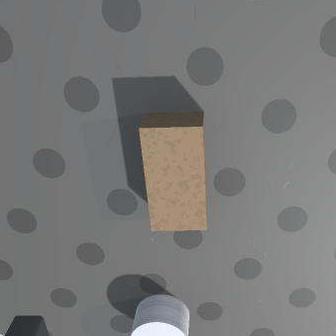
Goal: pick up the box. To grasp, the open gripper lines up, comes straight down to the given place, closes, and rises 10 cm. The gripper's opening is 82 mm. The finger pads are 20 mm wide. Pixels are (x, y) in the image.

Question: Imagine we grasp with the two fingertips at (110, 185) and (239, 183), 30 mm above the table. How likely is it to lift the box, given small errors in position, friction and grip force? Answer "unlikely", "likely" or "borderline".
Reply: unlikely
